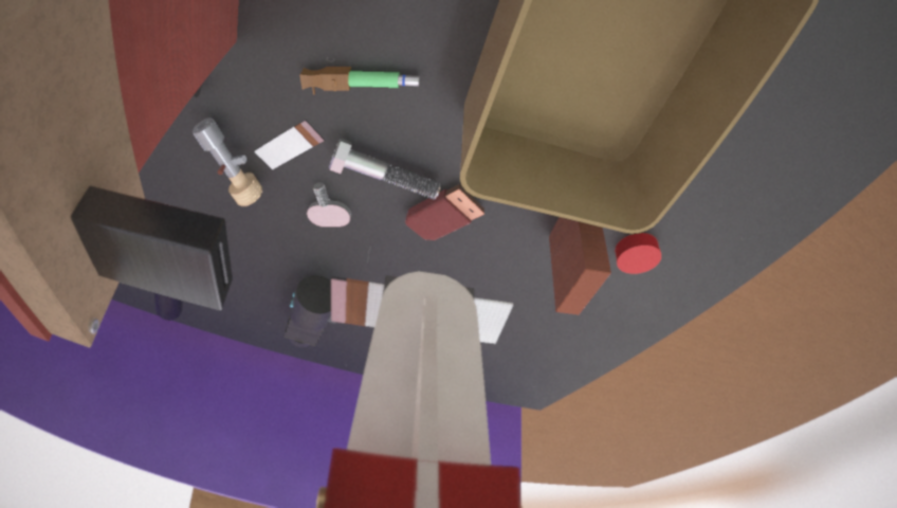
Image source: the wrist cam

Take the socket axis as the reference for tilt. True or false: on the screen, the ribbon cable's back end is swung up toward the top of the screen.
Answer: True
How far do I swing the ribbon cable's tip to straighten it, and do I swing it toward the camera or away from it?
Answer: 6°, toward the camera
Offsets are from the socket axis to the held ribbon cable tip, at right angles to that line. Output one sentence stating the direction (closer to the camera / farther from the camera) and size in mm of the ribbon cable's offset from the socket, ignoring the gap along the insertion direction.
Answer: The ribbon cable is 5 mm farther from the camera.
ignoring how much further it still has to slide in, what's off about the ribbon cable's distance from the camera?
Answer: it's too far
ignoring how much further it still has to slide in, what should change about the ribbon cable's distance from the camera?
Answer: make it closer
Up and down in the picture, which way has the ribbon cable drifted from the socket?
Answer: Down
